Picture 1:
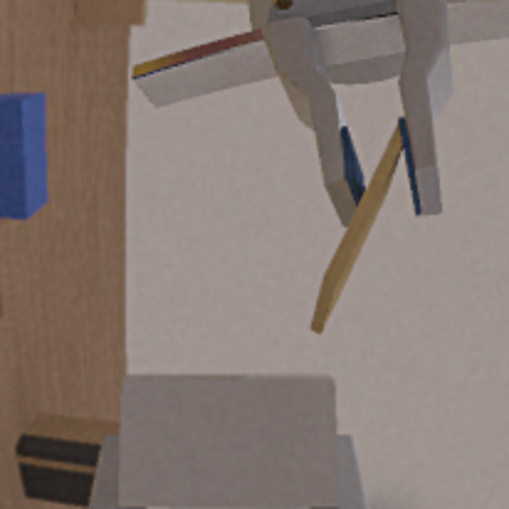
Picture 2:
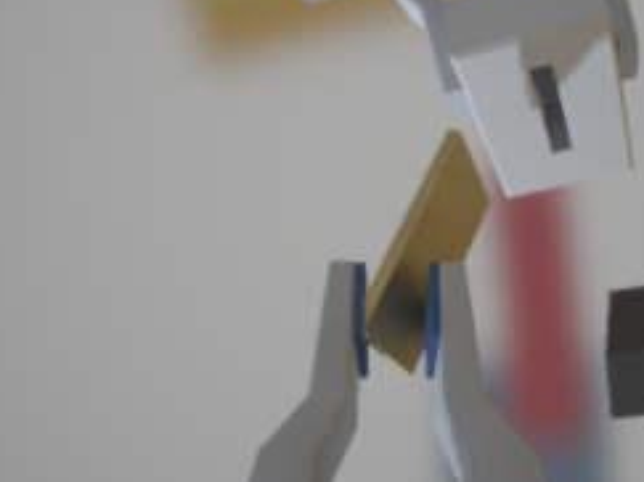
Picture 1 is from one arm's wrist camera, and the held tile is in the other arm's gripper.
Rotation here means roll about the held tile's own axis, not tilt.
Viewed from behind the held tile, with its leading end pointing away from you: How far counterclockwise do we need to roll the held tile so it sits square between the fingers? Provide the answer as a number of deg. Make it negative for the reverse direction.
-21
